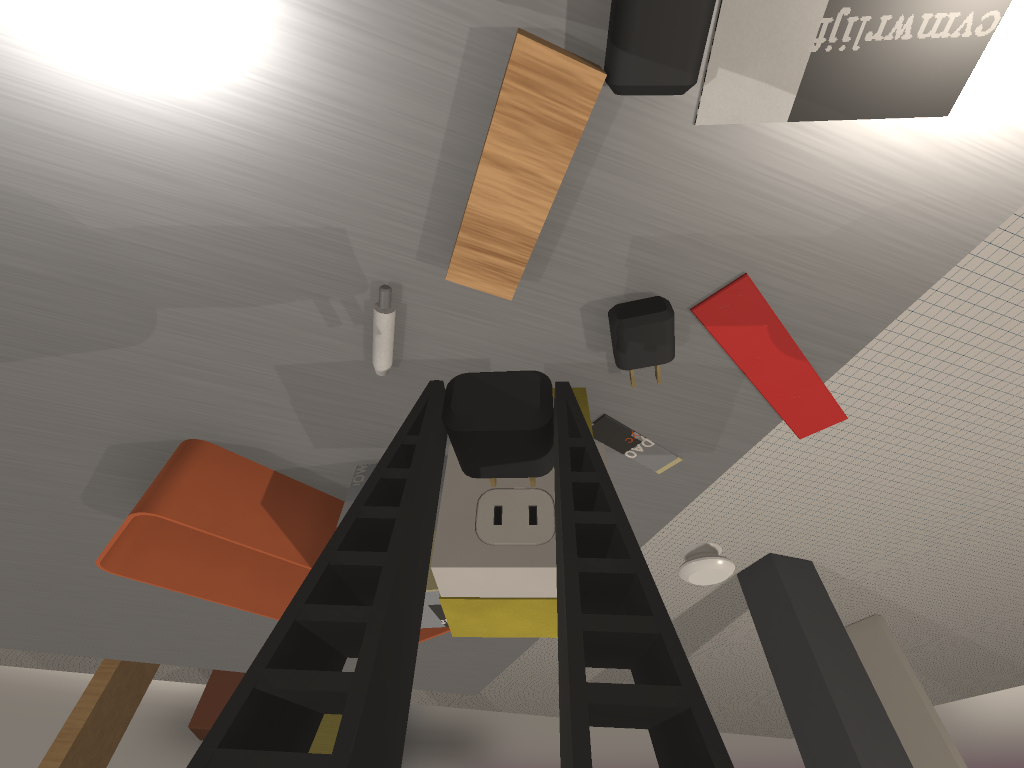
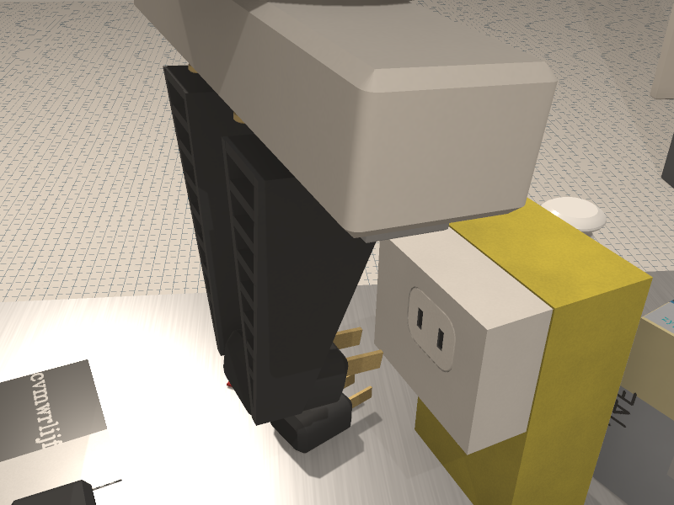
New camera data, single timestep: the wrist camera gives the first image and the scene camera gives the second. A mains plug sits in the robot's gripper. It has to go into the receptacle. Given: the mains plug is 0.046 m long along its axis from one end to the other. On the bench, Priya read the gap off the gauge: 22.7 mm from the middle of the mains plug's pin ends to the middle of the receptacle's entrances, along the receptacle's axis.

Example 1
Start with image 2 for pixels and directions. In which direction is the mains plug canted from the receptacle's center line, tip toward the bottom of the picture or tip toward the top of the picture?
Down
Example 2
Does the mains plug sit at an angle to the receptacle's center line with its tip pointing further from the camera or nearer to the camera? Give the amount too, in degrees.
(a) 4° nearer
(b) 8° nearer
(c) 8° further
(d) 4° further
c
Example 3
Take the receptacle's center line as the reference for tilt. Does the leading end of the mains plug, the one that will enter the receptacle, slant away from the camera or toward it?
away
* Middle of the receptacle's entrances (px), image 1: (515, 515)
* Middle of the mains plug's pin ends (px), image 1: (513, 478)
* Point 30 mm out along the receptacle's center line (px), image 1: (512, 465)
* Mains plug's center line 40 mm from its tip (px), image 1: (499, 407)
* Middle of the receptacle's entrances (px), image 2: (429, 328)
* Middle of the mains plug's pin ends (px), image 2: (370, 346)
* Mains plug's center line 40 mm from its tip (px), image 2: (258, 372)
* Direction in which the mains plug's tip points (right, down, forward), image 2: [0.86, -0.12, 0.50]
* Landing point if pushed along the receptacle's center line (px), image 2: (429, 328)
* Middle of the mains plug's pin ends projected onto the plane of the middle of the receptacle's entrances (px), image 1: (515, 515)
